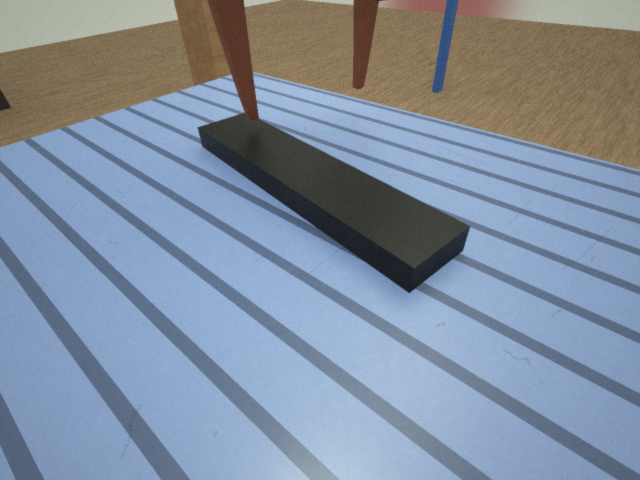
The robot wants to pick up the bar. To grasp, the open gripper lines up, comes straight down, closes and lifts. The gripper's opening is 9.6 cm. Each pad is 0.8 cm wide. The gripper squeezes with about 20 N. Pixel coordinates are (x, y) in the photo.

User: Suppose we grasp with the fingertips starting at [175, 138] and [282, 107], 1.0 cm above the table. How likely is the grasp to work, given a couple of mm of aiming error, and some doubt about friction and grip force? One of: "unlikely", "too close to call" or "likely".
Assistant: too close to call
